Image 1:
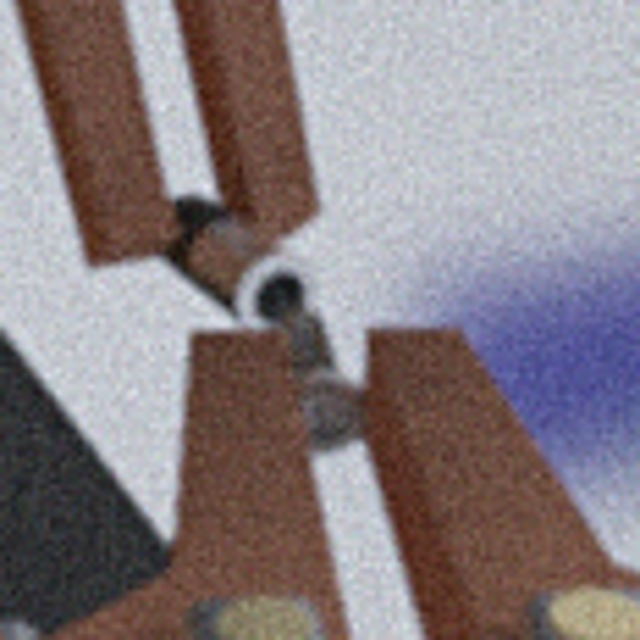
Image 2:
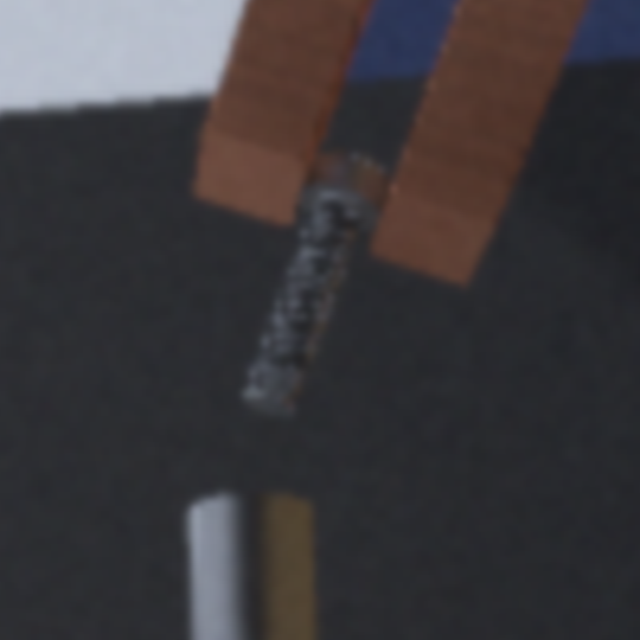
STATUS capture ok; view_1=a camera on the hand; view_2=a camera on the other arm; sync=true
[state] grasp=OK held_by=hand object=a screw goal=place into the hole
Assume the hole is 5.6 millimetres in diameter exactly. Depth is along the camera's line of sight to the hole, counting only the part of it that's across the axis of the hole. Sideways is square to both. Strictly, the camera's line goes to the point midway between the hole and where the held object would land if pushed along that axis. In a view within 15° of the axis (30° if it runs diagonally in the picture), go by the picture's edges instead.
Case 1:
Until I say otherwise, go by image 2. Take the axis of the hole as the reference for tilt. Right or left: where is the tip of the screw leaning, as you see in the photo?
left
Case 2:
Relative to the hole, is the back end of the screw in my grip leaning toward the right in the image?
Yes
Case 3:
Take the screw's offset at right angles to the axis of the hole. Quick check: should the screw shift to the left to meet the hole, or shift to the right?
It should shift to the left.
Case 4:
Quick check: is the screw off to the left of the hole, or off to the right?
It's off to the right.
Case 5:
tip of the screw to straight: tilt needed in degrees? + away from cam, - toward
+4°
